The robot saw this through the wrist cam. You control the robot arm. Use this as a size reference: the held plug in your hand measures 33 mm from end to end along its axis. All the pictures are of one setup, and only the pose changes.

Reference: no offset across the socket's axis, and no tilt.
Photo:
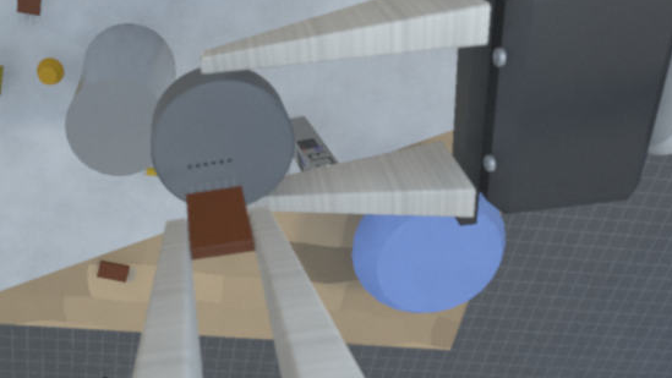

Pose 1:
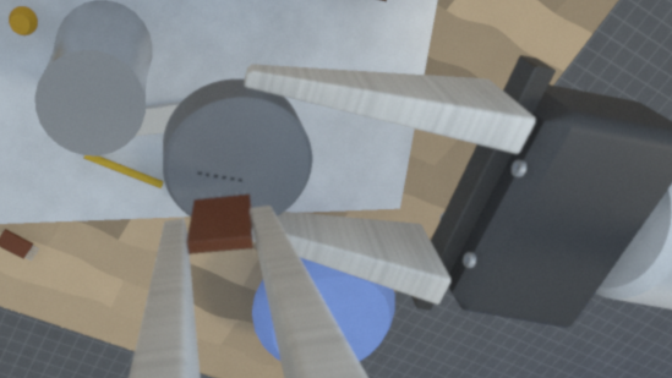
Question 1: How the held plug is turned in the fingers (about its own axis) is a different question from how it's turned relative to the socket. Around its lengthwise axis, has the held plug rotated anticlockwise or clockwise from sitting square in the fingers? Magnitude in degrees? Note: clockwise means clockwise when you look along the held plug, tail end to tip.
Clockwise, 0.5°
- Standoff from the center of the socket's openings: 3.8 mm
